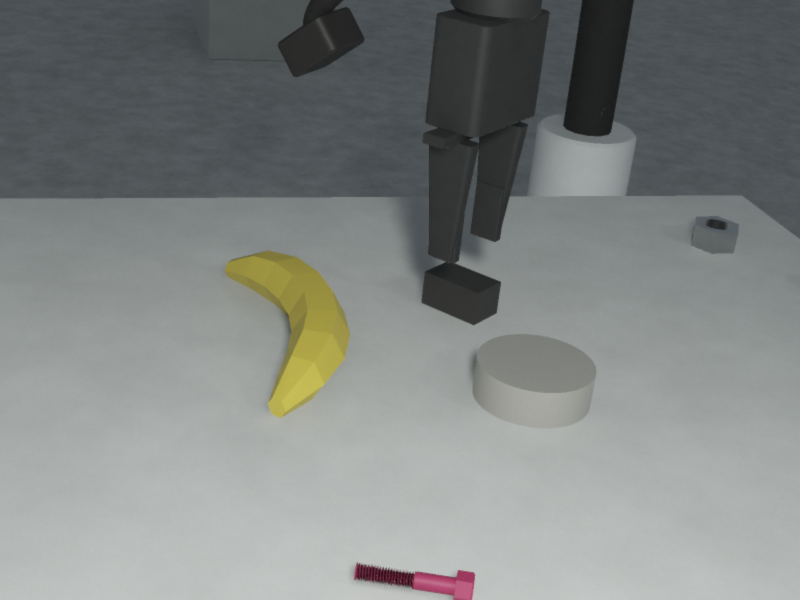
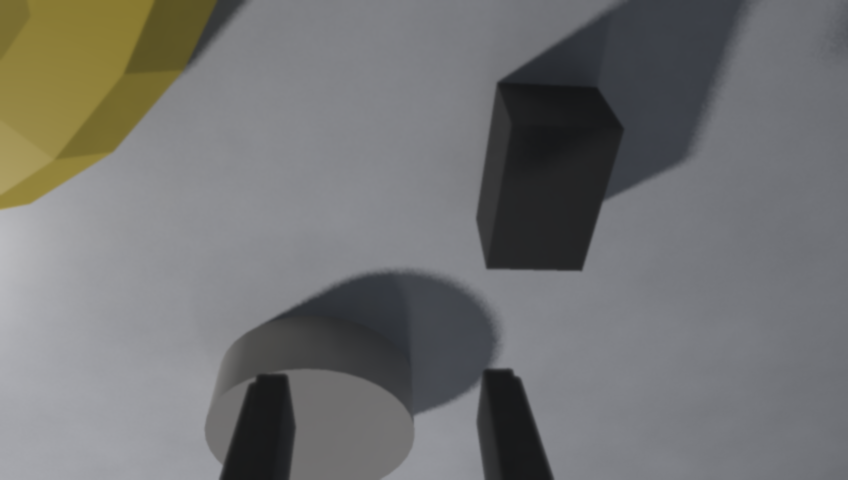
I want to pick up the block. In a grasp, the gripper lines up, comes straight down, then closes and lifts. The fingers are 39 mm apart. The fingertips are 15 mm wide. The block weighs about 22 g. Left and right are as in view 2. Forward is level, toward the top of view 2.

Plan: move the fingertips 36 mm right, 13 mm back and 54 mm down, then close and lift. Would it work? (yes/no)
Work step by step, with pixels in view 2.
Open fingertips: (443, 273) and (575, 271)
Their height above the table: 8 mm
Way in: clear.
Between the pads: nothing. They close 4 mm to the side of it.
Answer: no

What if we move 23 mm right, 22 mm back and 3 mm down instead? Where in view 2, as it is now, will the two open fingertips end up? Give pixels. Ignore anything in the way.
(406, 446) and (570, 441)

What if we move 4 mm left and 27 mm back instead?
(287, 474) and (454, 469)

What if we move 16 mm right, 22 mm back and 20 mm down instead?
(376, 388) and (527, 384)

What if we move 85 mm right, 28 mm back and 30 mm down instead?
(626, 363) and (761, 360)

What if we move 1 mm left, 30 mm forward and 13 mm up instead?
(255, 346) and (494, 341)
